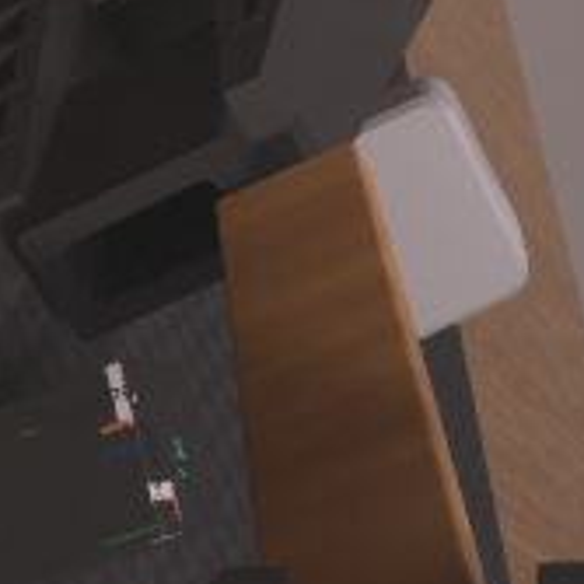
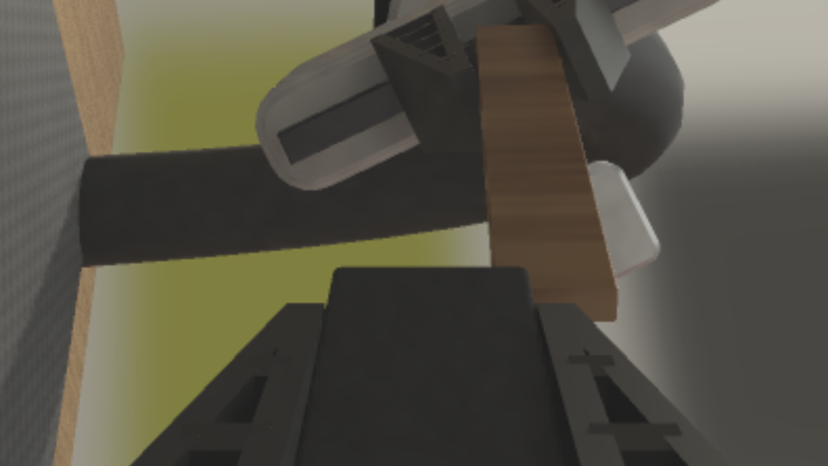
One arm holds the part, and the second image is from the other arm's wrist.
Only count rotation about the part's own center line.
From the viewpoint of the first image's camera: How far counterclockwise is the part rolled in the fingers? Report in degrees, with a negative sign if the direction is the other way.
22
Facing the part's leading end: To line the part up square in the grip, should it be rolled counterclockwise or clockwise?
counterclockwise
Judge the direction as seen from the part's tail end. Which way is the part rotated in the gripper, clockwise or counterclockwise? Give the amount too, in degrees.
22° counterclockwise
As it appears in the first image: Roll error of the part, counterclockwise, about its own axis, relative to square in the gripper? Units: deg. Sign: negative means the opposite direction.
22
